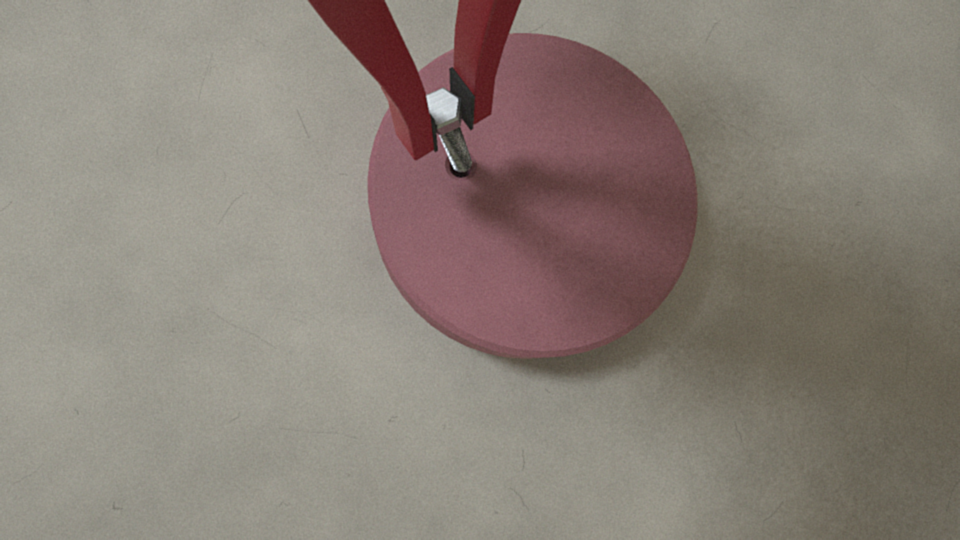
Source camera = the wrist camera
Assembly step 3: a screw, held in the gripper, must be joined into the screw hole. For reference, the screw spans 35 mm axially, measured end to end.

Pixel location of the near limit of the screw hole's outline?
[458, 175]

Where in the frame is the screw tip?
[462, 163]

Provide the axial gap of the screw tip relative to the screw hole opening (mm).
1.6

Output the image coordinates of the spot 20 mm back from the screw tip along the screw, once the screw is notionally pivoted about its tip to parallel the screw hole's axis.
[469, 136]

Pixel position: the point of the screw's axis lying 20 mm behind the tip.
[450, 134]

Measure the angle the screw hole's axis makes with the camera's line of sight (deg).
21

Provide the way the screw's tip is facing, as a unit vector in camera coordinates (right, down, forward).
[0.12, 0.19, 0.97]

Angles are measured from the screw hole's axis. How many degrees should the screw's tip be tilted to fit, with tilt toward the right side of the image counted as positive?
-14°

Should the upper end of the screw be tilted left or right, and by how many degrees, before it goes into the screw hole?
Right, 14 degrees

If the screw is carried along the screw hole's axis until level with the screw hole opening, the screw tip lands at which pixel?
[461, 164]

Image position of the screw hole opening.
[461, 165]

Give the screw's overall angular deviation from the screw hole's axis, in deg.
14
